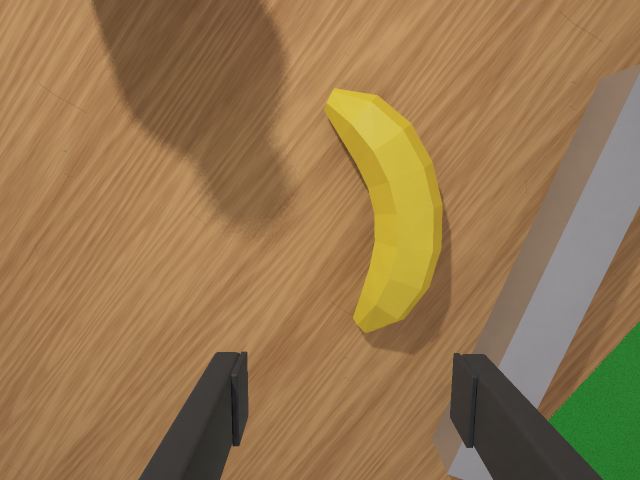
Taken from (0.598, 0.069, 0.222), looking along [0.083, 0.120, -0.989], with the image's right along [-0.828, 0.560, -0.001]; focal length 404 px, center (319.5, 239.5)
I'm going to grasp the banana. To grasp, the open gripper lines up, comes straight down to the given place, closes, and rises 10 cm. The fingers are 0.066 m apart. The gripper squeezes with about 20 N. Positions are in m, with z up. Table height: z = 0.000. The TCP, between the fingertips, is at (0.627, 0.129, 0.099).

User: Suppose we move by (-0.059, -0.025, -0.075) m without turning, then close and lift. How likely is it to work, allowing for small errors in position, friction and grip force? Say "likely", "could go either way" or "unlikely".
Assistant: could go either way

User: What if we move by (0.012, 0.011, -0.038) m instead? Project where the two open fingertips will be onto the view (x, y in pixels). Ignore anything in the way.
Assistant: (256, 373) and (411, 374)

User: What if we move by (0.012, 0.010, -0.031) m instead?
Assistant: (251, 381) and (413, 382)
